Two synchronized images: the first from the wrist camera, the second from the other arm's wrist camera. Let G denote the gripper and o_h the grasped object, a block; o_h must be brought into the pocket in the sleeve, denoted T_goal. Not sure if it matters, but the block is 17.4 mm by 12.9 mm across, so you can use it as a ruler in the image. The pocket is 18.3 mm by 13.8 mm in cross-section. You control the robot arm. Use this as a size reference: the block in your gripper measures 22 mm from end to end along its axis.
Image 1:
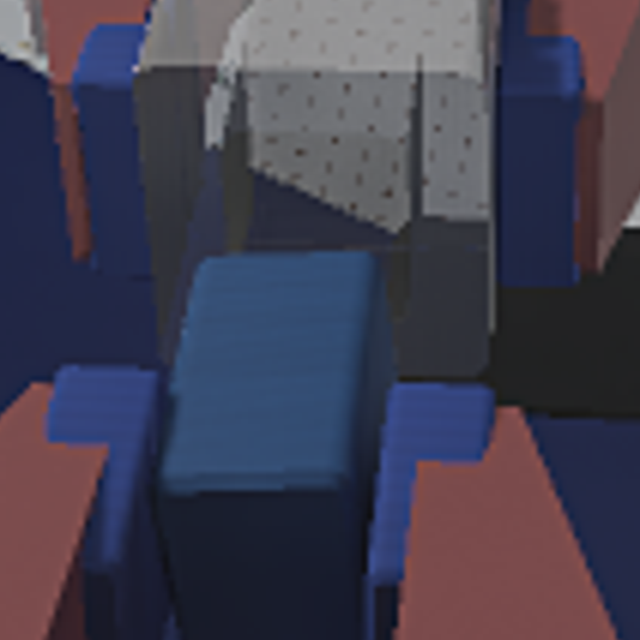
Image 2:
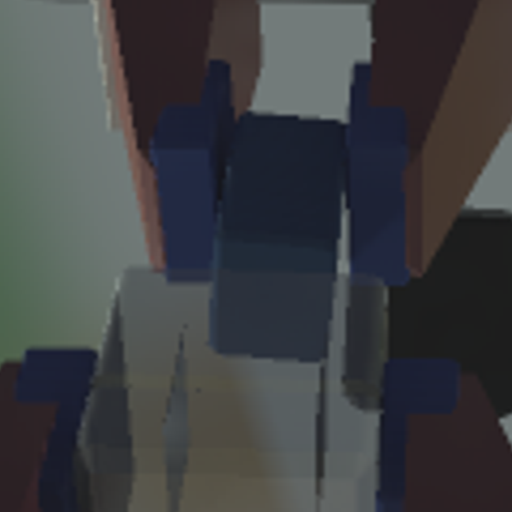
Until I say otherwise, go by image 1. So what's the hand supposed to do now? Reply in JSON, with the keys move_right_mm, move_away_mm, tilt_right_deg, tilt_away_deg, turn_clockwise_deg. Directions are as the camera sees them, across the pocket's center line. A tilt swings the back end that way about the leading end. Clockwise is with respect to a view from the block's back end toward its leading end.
{"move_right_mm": -0.3, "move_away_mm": 0.3, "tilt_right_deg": 0, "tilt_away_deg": 0, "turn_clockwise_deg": 5}
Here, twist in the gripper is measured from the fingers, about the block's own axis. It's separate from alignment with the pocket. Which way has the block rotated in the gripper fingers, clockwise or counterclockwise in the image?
Counterclockwise
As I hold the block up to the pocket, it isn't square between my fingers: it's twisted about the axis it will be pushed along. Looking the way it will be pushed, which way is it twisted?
Counterclockwise
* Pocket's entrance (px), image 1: [317, 229]
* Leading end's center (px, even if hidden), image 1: [303, 340]
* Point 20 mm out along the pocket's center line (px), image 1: [286, 417]
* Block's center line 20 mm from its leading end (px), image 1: [268, 552]
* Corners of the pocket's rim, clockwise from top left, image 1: [217, 131], [407, 136], [412, 322], [232, 318]
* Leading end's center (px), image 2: [271, 303]
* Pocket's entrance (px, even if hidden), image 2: [256, 386]
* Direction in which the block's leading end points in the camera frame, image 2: [0.00, 0.55, -0.83]
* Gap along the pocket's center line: 12 mm
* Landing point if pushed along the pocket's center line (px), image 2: [259, 388]
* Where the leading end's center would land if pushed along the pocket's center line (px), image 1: [322, 227]
